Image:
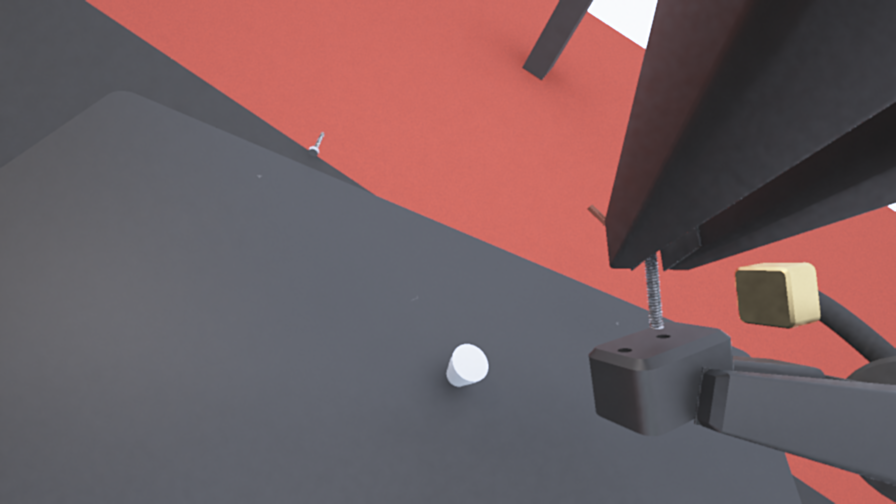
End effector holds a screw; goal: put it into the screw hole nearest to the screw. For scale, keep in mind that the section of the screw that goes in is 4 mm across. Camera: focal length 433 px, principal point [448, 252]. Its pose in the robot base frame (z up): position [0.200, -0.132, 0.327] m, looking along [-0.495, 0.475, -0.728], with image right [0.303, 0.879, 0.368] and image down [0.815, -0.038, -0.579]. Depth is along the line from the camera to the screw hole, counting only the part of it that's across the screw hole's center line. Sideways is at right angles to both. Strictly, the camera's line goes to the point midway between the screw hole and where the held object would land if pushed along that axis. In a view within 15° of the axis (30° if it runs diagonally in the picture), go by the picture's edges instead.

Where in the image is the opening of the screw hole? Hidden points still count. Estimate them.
[663, 336]
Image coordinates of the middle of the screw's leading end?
[656, 327]
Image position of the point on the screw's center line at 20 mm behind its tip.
[651, 264]
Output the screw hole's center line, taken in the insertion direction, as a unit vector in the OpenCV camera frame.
[0.15, 0.99, 0.06]
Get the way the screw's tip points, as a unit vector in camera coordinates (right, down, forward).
[0.15, 0.98, 0.14]
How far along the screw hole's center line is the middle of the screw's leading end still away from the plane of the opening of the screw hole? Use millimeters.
4.3 mm
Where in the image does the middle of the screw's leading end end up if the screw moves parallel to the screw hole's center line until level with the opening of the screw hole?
[658, 340]
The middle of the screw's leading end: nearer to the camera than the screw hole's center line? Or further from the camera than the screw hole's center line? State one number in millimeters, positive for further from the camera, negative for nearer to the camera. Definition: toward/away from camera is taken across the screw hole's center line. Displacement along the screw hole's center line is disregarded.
-4.6
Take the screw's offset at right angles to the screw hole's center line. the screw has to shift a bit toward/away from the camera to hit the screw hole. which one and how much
away, 4.6 mm
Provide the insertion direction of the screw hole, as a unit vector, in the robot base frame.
[0.82, 0.12, -0.56]
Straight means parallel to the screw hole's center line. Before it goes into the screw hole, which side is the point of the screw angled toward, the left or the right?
It's angled toward the left.
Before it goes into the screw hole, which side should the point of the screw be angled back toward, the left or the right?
It should be angled back toward the right.
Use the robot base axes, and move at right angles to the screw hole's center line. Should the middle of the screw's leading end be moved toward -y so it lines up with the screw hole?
No
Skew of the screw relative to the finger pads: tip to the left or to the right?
Right
